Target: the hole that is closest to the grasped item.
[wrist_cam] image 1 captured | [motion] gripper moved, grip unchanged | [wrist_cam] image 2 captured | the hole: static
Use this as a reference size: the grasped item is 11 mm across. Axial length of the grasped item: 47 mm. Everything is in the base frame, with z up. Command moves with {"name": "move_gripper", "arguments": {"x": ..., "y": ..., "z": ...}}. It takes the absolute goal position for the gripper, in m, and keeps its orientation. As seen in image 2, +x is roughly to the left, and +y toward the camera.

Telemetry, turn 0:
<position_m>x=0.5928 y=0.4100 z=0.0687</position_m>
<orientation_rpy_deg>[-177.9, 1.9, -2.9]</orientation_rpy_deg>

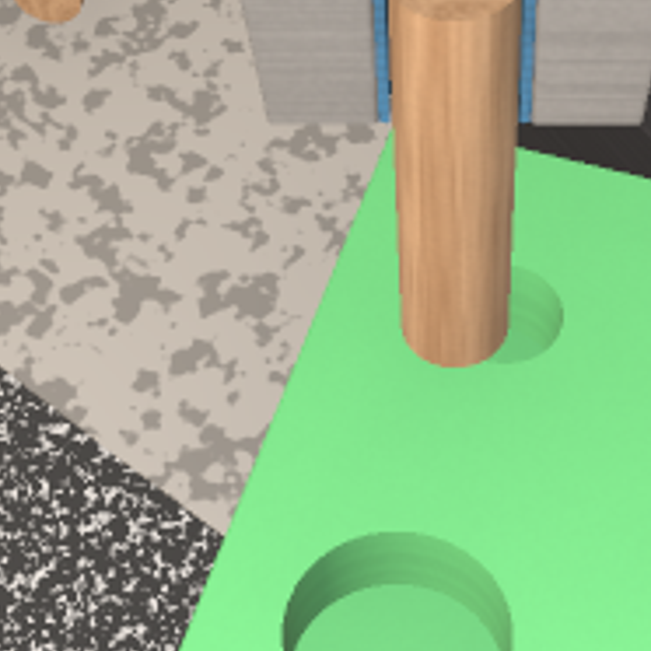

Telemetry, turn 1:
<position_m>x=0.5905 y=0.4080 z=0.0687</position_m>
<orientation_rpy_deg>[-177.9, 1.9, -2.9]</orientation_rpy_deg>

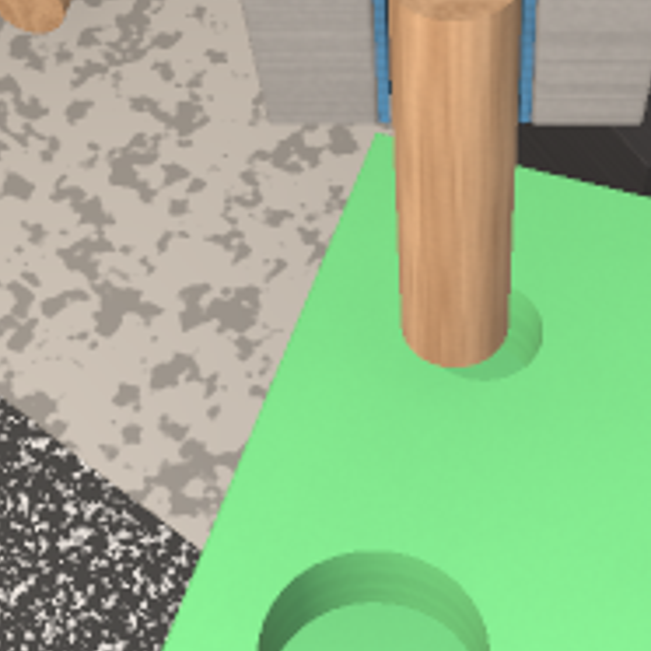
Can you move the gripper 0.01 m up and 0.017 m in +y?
{"name": "move_gripper", "arguments": {"x": 0.5905, "y": 0.4250, "z": 0.0787}}
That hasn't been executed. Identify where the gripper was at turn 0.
x=0.5928 y=0.4100 z=0.0687
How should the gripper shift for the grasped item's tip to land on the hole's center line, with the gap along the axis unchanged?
{"name": "move_gripper", "arguments": {"x": 0.5872, "y": 0.4051, "z": 0.0687}}
